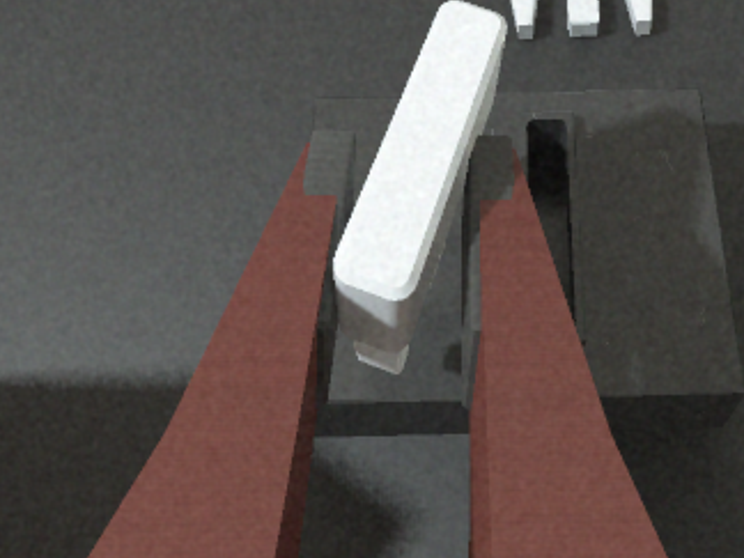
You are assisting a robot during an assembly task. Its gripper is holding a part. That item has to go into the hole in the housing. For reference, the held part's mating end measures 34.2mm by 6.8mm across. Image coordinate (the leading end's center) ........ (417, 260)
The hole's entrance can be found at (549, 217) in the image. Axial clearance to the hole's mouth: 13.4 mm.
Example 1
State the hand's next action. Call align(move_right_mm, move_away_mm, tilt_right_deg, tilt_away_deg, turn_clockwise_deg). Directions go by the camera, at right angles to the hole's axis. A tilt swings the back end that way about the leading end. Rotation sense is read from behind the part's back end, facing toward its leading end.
align(22.4, 6.9, -8, -1, -18)
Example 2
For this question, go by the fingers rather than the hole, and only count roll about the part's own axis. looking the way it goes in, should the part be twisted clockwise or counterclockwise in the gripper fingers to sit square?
counterclockwise
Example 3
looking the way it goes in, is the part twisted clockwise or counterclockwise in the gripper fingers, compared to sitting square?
clockwise
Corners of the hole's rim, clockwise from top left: (526, 119), (566, 118), (576, 329), (529, 330)
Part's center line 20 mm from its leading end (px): (421, 209)
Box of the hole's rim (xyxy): [526, 118, 576, 330]
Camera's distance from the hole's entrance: 18.3 cm
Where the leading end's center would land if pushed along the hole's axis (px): (425, 285)
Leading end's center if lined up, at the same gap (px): (549, 188)
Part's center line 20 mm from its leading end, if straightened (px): (402, 214)
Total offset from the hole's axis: 23 mm
